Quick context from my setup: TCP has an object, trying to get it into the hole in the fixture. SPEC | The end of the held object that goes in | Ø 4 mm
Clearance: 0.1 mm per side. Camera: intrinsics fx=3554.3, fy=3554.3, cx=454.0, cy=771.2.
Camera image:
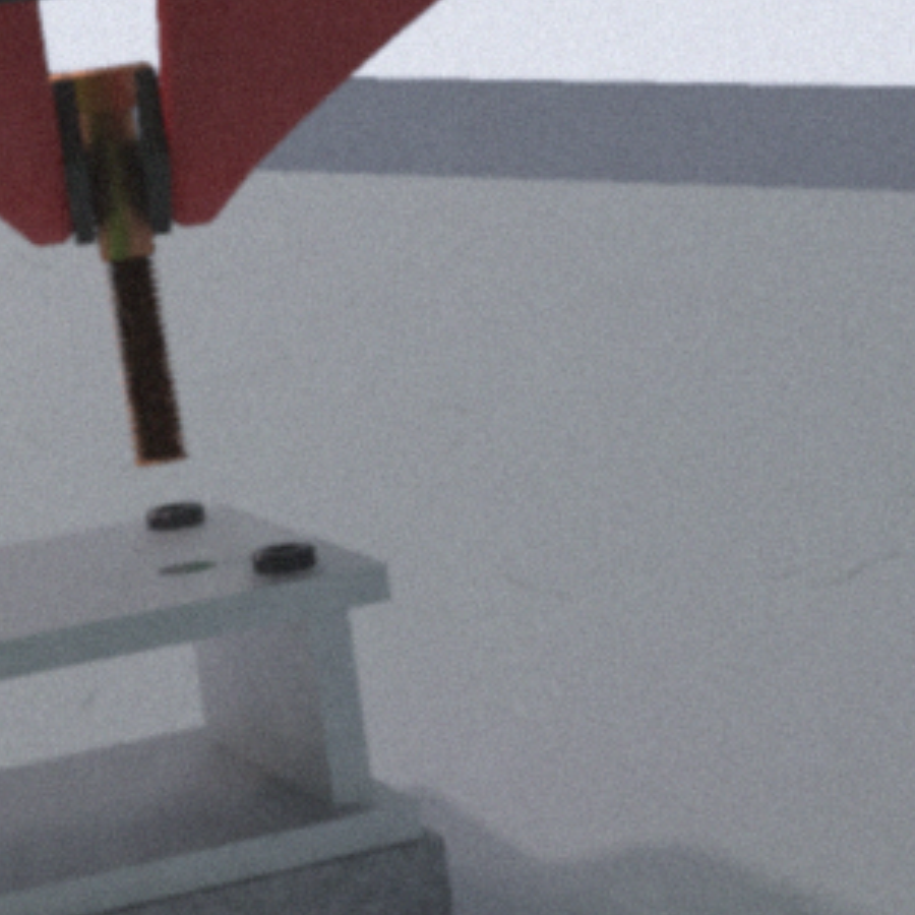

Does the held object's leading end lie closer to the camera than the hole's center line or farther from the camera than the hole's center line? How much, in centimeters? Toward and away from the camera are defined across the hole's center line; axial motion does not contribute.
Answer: 0.1 cm closer

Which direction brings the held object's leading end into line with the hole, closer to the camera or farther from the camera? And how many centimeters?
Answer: 0.1 cm farther

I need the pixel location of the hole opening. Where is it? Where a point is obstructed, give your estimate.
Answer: (187, 568)

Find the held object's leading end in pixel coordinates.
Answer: (161, 461)

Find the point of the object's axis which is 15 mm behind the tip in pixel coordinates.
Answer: (127, 247)

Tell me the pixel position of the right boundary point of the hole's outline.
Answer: (217, 563)

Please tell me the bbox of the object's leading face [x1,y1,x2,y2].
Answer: [133, 456, 189, 466]

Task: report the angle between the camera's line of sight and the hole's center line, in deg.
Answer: 79.6

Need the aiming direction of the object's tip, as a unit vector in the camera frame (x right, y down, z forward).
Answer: [0.14, 0.97, 0.20]

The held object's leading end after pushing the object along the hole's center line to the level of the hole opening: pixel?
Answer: (178, 571)

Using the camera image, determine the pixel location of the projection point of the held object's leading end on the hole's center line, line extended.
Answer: (171, 458)
